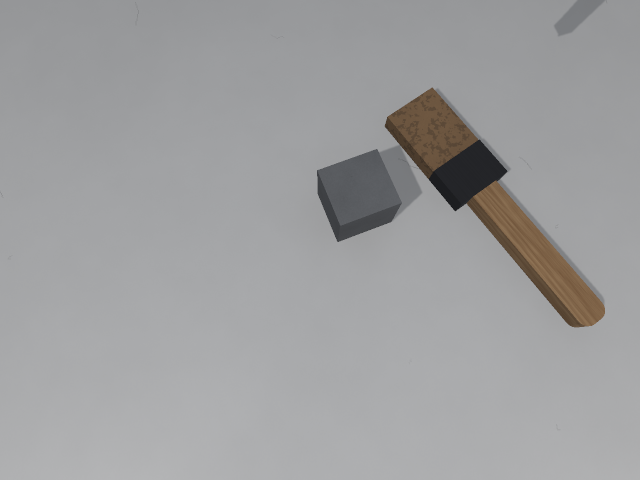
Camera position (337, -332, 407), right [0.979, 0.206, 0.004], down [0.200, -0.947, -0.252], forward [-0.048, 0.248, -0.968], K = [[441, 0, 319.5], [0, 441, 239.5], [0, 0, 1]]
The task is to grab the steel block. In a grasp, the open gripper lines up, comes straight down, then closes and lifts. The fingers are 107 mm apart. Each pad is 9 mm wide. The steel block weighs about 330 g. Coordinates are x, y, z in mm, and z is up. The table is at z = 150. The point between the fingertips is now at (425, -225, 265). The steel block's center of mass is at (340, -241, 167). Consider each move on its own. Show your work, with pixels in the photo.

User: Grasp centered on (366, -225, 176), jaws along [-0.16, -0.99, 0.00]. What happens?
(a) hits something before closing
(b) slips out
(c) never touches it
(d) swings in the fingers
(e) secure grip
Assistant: Open fingertips: (377, 261) and (436, 96)
Their height above the table: 26 mm
Way in: clear.
The fingers overlap it by 9 mm from their tips.
They meet a corner or a slope.
That's too steep for friction to hold.
Answer: b

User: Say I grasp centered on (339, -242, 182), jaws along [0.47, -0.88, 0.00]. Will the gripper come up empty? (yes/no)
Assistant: Open fingertips: (328, 104) and (388, 282)
Their height above the table: 32 mm
Way in: clear.
The fingers overlap it by 3 mm from their tips.
Width at the pads: 34 mm
Once gripped, the pads press on it about 5° from head-on.
Weight: about 330 g
Center of mass: (356, 197), 1 mm horizontally from the middle of where it's gripped
The pads can hold that.
Answer: no

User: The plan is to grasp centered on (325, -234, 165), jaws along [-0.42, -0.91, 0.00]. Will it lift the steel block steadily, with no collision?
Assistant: Open fingertips: (278, 254) and (385, 117)
Their height above the table: 15 mm
Way in: clear.
The fingers overlap it by 20 mm from their tips.
They meet a corner or a slope.
That's too steep for friction to hold.
Answer: No

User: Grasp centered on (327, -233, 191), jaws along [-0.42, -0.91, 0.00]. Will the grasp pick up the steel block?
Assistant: Open fingertips: (276, 241) and (394, 91)
Their height above the table: 41 mm
Way in: clear.
Between the pads: nothing. They close 6 mm short of it.
Answer: No.

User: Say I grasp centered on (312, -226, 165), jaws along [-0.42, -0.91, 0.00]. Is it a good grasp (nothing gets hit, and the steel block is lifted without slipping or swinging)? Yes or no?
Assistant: Open fingertips: (258, 236) and (365, 102)
Their height above the table: 15 mm
Way in: clear.
Between the pads: nothing. They close 4 mm to the side of it.
Answer: No
